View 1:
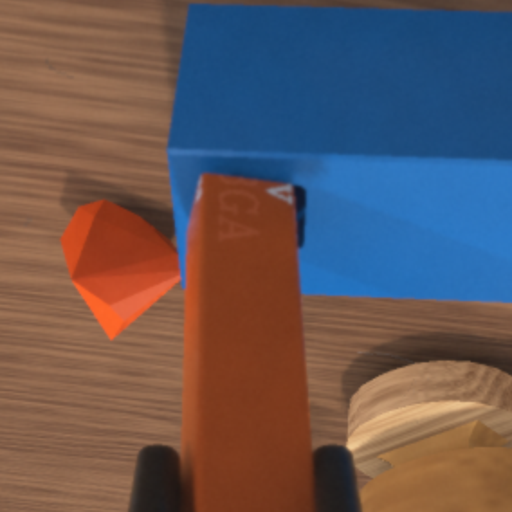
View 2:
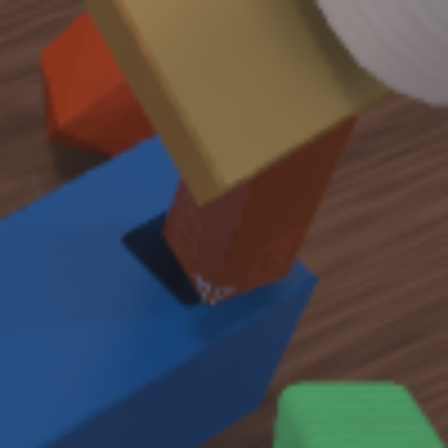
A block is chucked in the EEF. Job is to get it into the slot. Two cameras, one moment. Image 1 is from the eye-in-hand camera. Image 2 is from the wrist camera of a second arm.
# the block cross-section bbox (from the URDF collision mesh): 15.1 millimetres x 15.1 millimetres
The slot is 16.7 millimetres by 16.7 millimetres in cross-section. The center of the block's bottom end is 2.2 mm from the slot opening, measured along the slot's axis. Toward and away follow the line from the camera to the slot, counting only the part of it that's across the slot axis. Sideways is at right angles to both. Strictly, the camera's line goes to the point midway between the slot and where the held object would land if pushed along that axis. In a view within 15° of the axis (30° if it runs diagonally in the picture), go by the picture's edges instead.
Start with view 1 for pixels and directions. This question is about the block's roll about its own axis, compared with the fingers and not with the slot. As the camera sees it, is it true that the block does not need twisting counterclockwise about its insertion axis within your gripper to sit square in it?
No

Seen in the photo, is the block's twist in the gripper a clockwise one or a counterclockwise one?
It's a clockwise twist.

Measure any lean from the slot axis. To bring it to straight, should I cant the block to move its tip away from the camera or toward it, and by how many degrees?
Tip toward the camera, 3°

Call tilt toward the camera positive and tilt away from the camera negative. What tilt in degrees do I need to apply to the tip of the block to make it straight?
+3°

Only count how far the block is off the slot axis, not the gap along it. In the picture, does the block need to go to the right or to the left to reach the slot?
It needs to go to the right.

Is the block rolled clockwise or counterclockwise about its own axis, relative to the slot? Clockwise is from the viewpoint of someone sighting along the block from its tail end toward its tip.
Clockwise

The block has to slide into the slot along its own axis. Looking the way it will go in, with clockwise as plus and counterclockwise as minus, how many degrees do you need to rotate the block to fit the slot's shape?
-13°

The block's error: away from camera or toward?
Toward the camera.

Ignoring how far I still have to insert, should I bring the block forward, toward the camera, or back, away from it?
I should bring it back.

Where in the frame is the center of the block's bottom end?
x=238, y=209

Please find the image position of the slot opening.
x=255, y=217

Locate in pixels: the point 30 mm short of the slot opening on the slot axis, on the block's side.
x=244, y=370

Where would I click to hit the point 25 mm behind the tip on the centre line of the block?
x=241, y=333

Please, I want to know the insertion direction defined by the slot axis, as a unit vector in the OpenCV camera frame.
[0.06, -0.79, 0.61]

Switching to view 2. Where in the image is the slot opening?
x=191, y=251

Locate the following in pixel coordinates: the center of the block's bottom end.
x=225, y=253

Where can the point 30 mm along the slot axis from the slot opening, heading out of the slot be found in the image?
x=239, y=120

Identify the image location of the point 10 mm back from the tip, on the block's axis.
x=239, y=216

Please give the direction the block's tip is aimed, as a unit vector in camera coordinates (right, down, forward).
[-0.04, 0.49, 0.87]

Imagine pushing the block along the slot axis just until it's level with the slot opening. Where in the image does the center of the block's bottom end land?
x=221, y=262

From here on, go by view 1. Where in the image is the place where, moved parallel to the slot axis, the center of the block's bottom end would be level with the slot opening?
x=239, y=199
